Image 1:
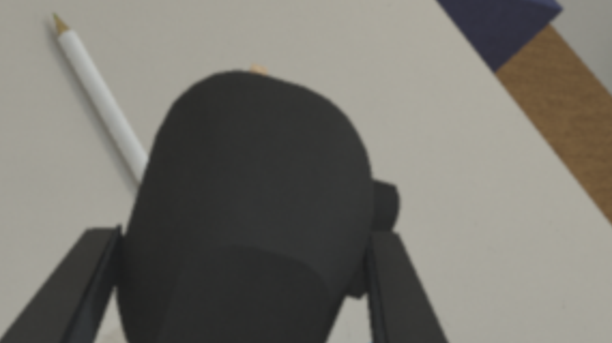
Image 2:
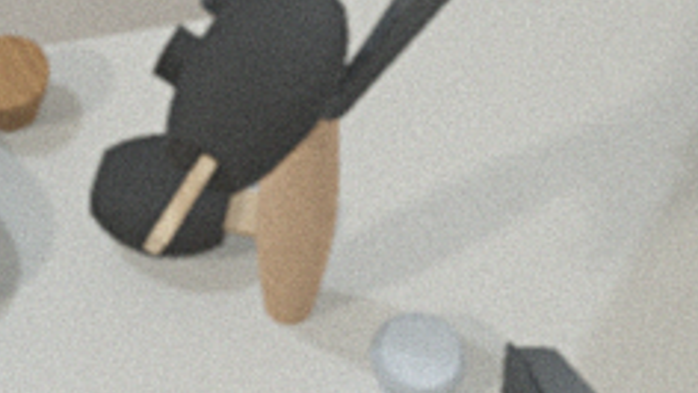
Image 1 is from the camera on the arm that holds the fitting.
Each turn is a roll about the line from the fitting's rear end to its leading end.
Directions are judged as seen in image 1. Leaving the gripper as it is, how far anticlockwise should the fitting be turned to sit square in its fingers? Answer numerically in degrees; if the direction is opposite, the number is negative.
18
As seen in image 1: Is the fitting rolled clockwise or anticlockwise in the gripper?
Clockwise
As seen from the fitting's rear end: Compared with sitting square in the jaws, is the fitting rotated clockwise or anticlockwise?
Clockwise
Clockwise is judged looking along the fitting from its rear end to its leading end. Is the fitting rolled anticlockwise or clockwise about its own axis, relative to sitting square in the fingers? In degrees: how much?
Clockwise, 18°
